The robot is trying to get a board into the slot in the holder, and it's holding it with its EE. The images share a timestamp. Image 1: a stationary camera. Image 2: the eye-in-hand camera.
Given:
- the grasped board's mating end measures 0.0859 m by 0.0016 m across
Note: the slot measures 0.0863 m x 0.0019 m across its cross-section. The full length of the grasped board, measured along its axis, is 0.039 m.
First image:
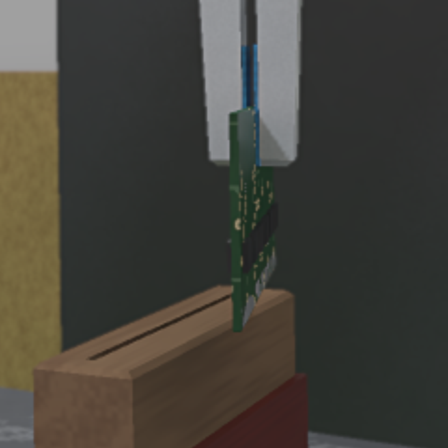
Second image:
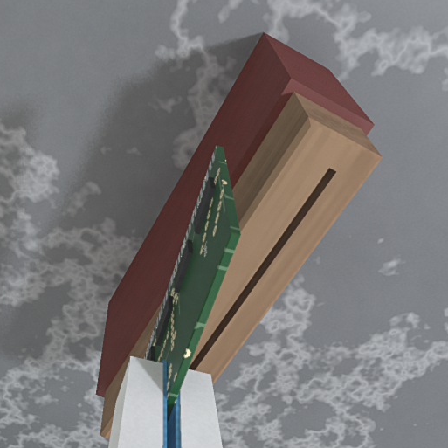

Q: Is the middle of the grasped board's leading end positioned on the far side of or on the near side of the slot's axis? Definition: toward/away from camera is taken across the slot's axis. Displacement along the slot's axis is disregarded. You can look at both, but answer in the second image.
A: Near side
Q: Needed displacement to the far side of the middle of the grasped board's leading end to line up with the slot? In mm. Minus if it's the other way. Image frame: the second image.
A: 6
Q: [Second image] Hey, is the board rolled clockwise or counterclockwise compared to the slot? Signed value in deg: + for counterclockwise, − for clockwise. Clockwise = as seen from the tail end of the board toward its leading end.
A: 12
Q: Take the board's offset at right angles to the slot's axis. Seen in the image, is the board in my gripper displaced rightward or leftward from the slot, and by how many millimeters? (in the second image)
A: Leftward, 16 mm
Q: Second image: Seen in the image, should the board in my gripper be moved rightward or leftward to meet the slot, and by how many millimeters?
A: Rightward, 16 mm
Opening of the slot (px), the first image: [171, 322]
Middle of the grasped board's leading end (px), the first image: [256, 294]
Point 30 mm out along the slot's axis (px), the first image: [169, 179]
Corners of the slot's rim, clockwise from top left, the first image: [88, 357], [228, 294], [236, 295], [98, 358]
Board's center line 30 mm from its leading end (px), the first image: [254, 148]
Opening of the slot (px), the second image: [229, 315]
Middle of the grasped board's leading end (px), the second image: [161, 314]
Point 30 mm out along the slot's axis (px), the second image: [240, 396]
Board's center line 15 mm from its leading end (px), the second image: [161, 353]
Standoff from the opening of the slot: 7 mm
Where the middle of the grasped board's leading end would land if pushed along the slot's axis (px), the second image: [162, 299]
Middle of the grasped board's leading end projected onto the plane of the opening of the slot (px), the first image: [257, 326]
